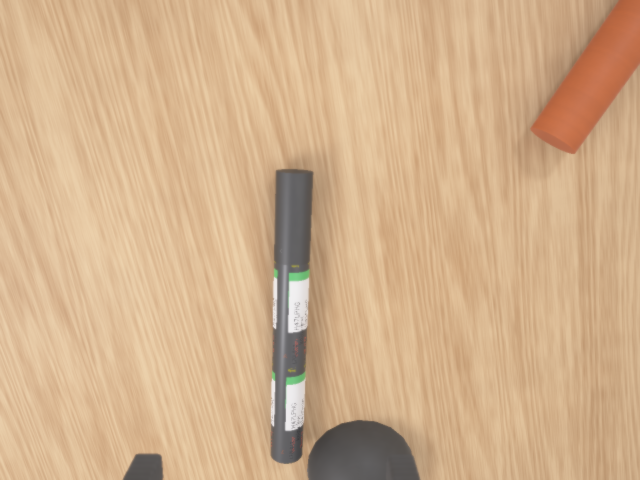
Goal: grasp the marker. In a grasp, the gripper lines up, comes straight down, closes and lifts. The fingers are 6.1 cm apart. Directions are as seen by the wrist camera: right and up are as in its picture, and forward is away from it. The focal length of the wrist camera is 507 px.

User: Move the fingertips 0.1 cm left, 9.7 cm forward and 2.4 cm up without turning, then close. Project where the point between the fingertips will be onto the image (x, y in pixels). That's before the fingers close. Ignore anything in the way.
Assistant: [290, 320]

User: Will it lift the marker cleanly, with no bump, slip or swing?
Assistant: Yes

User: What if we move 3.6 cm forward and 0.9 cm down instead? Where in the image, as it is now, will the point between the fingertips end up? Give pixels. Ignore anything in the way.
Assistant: [284, 446]

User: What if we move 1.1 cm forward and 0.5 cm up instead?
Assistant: [277, 434]
